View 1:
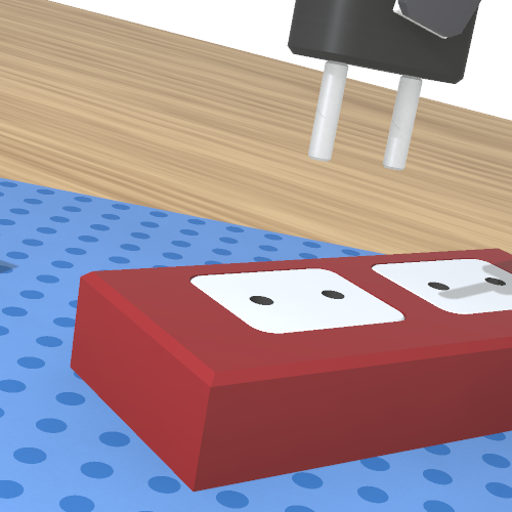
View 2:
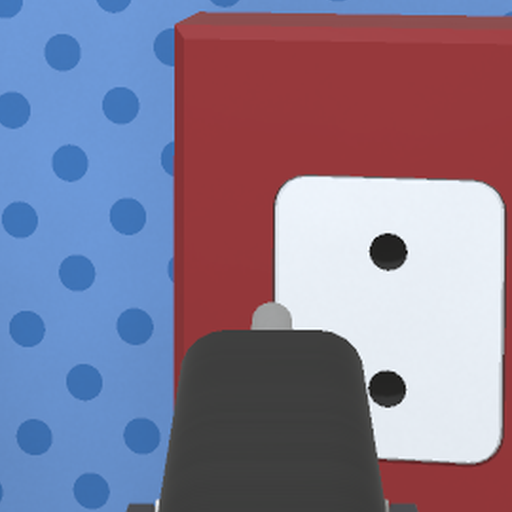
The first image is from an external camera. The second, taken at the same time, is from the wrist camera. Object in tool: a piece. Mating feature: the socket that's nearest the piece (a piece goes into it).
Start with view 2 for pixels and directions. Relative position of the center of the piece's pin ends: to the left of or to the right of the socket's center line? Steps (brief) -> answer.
Tip at (272, 401), socket at (387, 320)
Gap along the axis ≈ 32.9 mm
Pushed straight in, it lands at (298, 303)
Its miss has a component of 91.2 px left
Scale that way ≈ 7.32 px/mm
Offset = 91.2 / 7.32 = 12.5 mm
Final answer: left
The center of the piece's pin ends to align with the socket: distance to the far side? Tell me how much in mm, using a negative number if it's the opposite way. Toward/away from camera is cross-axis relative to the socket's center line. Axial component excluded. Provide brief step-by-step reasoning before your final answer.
View 2: tip at (272, 401), socket at (387, 320)
View 1: tip at (356, 164), socket at (298, 297)
Let g be the gap along the axis, d the offset away from view 2's camera, and s the offset to the right in view 2
s ≈ -12.5 mm
In view 2 it looks 9.4 mm out along the axis: 0.33 g + 0.94 d + 0.1 s = 9.4
In view 1 it looks 27.4 mm out along the axis: 0.94 g + 0.17 d + 0.29 s = 27.4
Solving: g = 33.1 mm, d = -0.3 mm
Final answer: 0.3
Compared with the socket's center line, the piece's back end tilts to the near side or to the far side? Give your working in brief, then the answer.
If it were straight, the piece would be seen about 24° from end-on
It's seen about 28° from end-on
Its back end leans 28 - 24 = 4° to the far side, so its tip points to the near side
Final answer: far side
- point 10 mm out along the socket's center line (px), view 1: (306, 253)
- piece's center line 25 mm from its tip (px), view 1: (382, 33)
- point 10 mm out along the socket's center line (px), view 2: (386, 347)
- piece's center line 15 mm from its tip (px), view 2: (272, 477)
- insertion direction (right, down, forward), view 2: [0.11, -0.04, 0.99]
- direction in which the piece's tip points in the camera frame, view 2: [0.00, -0.13, 0.99]
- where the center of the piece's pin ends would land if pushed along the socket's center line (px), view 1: (325, 320)
